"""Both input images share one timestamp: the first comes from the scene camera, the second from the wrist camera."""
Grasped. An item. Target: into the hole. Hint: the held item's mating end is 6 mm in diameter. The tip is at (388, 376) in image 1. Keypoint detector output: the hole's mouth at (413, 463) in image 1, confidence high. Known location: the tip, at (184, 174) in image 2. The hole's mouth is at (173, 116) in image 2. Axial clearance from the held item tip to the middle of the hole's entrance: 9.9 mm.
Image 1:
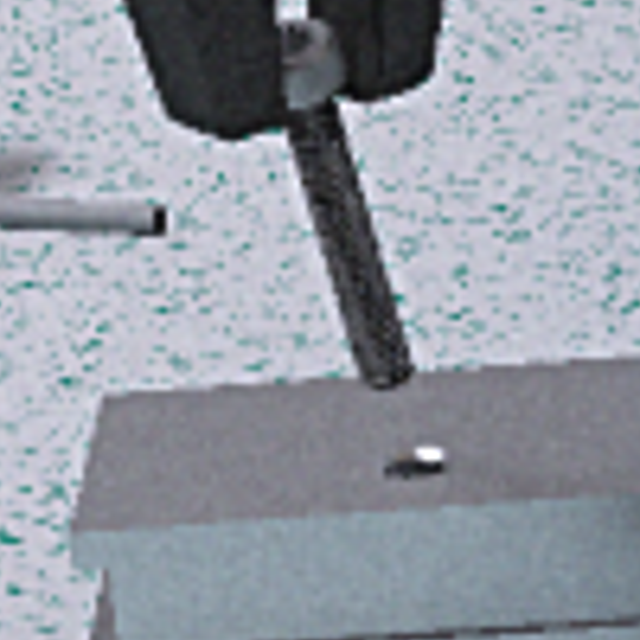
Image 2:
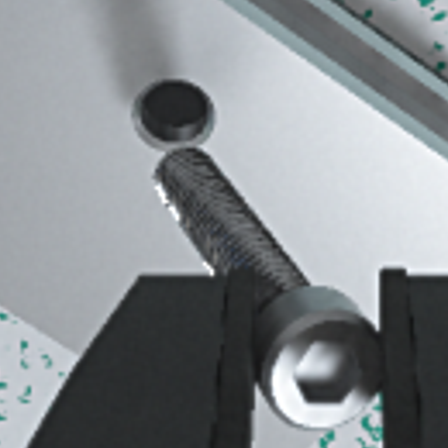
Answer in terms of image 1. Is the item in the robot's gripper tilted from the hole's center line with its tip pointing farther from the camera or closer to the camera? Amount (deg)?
farther, 18 degrees
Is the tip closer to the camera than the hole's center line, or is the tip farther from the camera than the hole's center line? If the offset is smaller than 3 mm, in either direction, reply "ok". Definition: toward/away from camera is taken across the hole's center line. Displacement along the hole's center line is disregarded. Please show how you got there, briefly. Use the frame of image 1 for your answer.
Image 1: tip at (388, 376), hole at (413, 463)
Image 2: tip at (184, 174), hole at (173, 116)
Let g be the gap along the axis, d the offset away from image 1's camera, and s the offset to the right in image 1
s ≈ -1.8 mm
In image 1 it looks 9.1 mm out along the axis: 0.93 g + 0.36 d = 9.1
In image 2 it looks 5.1 mm out along the axis: 0.47 g + 0.79 d - 0.38 s = 5.1
Solving: g = 9.9 mm, d = -0.3 mm
=> ok
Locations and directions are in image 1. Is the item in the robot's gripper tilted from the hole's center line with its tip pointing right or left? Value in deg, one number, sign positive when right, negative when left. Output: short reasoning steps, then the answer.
Tip at (388, 376)
30 mm back along its center line: (318, 143)
If it were straight, that would be at (363, 95)
The difference has a component of 48.5 px left
At about 10.09 px/mm, that's 48.5 / 10.09 = 4.8 mm
Its back end leans asin(4.8 / 30) = 9° that way, so its tip points right
=> 9
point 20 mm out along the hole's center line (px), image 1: (398, 281)
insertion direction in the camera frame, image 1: [0.08, 0.94, 0.34]
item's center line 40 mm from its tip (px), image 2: (318, 360)
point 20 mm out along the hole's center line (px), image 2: (156, 224)
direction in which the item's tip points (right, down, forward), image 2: [-0.31, -0.20, 0.93]
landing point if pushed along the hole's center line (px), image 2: (191, 123)
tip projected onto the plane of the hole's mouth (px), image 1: (396, 466)
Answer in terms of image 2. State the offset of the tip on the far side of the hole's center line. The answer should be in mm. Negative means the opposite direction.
0.5
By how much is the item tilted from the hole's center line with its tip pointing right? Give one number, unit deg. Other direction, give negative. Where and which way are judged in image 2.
-16
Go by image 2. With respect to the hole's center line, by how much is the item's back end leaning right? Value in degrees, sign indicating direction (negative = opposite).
16
